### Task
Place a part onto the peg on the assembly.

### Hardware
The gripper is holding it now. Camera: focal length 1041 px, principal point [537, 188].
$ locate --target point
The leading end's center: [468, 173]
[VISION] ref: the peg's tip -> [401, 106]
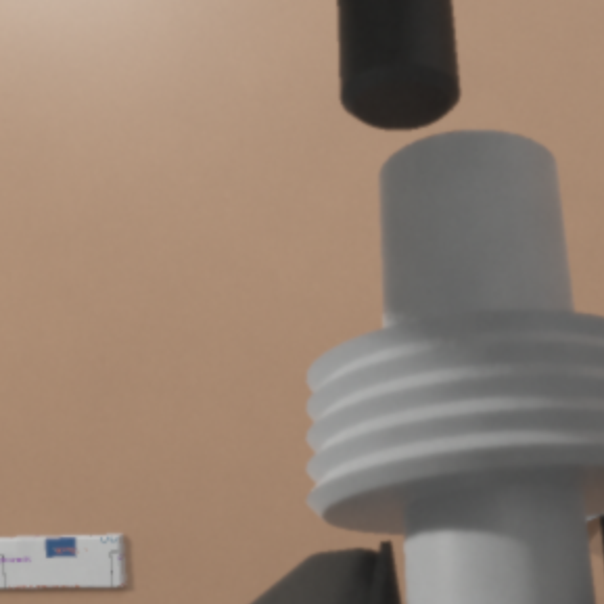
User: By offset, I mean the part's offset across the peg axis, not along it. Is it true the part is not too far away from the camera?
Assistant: No
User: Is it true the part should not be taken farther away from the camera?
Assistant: Yes
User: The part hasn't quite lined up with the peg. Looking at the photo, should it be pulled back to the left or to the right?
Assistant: It should be pulled back to the left.
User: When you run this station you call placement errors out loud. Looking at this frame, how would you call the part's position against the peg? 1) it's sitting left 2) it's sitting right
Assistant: 2
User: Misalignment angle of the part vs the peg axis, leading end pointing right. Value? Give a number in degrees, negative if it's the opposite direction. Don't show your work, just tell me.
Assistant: 0.6
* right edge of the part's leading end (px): [556, 167]
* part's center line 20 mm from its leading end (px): [483, 366]
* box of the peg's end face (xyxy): [352, 80, 450, 130]
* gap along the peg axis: 6.7 mm
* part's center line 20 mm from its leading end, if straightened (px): [485, 367]
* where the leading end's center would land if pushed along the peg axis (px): [463, 115]
